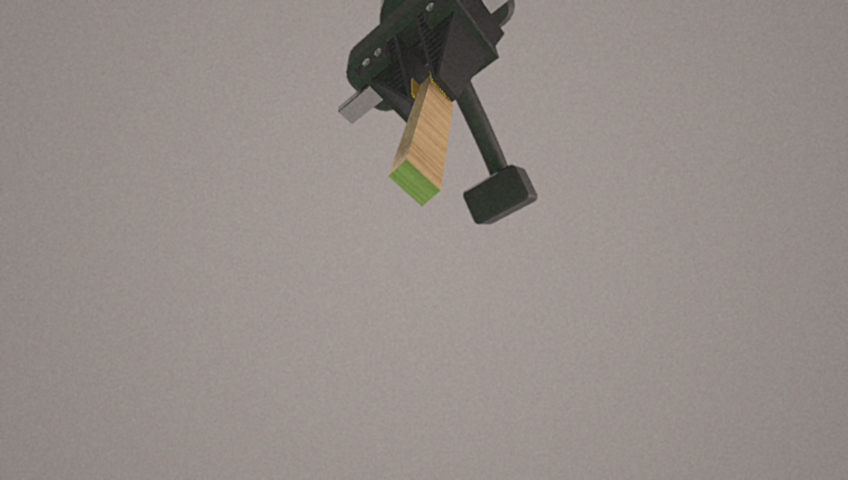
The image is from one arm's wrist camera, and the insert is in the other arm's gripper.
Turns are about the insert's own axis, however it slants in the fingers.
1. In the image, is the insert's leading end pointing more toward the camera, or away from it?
Toward

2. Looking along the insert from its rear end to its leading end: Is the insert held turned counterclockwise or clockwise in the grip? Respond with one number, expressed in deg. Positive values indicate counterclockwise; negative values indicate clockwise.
-7.2

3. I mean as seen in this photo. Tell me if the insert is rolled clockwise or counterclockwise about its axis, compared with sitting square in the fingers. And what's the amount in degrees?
Counterclockwise, 7.2°
